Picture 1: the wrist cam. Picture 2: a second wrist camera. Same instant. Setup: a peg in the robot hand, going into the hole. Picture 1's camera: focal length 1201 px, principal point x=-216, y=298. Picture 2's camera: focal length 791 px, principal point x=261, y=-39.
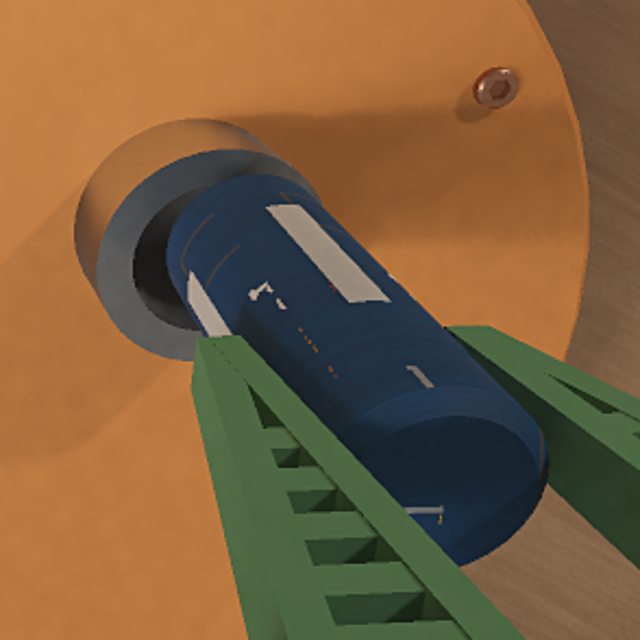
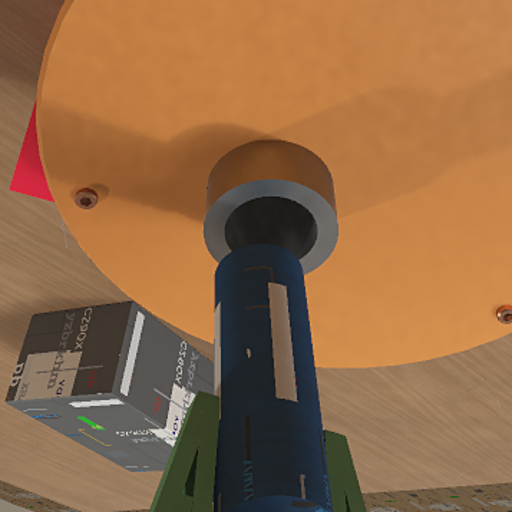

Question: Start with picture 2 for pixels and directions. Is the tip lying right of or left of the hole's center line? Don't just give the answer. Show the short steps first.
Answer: Tip at x=258, y=270, hole at x=271, y=232
Gap along the axis ≈ 5.8 mm
Pushed straight in, it lands at x=258, y=247
Its miss has a component of 12.4 px left
Scale that way ≈ 5.22 px/mm
Offset = 12.4 / 5.22 = 2.4 mm
Answer: Left
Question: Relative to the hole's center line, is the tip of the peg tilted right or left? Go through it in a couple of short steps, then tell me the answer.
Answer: Tip at x=258, y=270
30 mm back along its center line: x=267, y=425
If it were straight, that would be at x=258, y=424
The difference has a component of 9.4 px right
At about 6.59 px/mm, that's 9.4 / 6.59 = 1.4 mm
Its rear end leans asin(1.4 / 30) = 3° that way, so its tip points left
Answer: Left
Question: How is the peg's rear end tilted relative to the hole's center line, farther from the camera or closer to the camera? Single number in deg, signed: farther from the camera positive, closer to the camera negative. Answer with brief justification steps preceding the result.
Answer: If it were straight, the peg would be seen about 47° from end-on
It's seen about 47° from end-on
Its rear end leans 47 - 47 = 0°
Answer: 0
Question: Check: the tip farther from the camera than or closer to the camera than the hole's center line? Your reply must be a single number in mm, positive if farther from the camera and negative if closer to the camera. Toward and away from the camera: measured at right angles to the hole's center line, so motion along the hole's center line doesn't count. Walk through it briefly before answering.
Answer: Picture 2: tip at x=258, y=270, hole at x=271, y=232
Picture 1: tip at x=241, y=242, hole at x=212, y=259
Let g be the gap along the axis, d the offset away from picture 2's camera, and s the offset to the right in picture 2
s ≈ -2.4 mm
In picture 2 it looks 6.7 mm out along the axis: 0.7 g + 0.72 d + 0.01 s = 6.7
In picture 1 it looks 0.4 mm out along the axis: 0.5 g - 0.83 d - 0.27 s = 0.4
Solving: g = 5.7 mm, d = 3.8 mm
Answer: 3.8
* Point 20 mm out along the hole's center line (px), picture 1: x=279, y=339
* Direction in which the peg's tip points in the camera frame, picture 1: [0.04, -0.43, 0.90]
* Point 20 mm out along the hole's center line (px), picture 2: x=272, y=320
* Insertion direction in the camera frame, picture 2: [0.00, -0.43, 0.91]
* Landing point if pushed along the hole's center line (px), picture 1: x=223, y=222
